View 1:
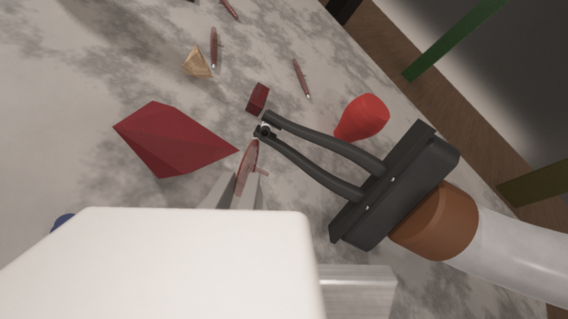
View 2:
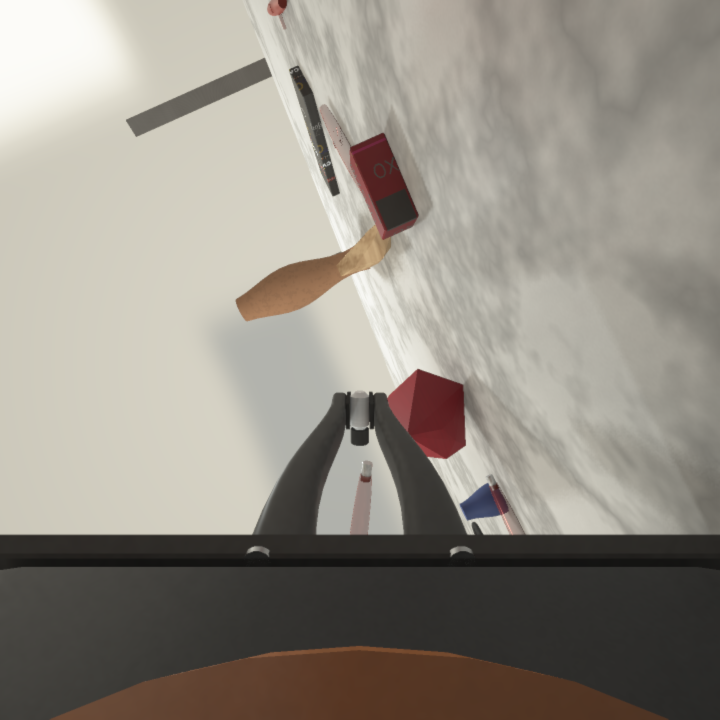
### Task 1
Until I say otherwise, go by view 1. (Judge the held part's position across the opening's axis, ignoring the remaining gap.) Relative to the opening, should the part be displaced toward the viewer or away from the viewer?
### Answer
Toward the viewer

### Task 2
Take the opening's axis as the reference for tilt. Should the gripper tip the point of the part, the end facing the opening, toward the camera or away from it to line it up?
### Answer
Toward the camera

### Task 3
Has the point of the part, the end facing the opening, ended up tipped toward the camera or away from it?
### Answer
Away from it

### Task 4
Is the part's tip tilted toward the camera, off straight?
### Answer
No.

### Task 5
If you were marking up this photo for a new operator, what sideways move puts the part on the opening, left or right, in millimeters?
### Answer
Right, 4.9 mm
